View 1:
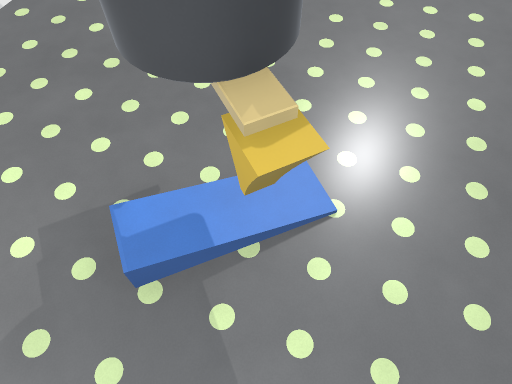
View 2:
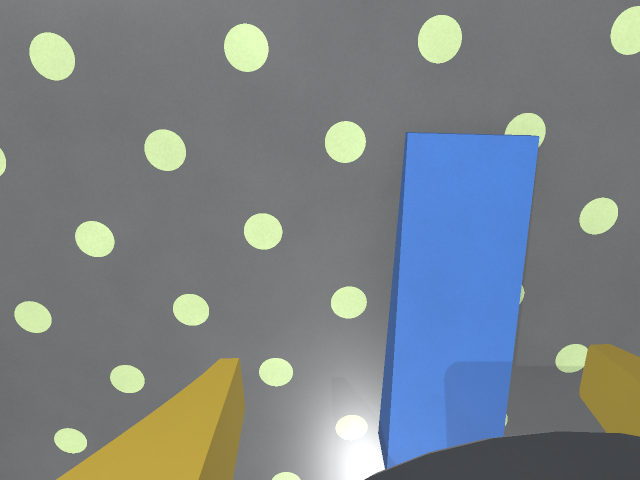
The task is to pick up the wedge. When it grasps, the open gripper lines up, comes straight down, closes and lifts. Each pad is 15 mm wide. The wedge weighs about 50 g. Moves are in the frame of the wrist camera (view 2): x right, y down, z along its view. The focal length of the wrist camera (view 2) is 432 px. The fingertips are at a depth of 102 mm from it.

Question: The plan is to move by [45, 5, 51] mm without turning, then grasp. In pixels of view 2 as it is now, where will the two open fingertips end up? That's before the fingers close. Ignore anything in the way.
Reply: [396, 350] and [624, 341]

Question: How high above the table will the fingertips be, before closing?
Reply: 6 mm

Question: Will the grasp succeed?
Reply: No.

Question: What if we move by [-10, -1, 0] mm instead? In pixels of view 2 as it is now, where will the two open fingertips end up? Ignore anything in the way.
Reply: [202, 378] and [543, 365]
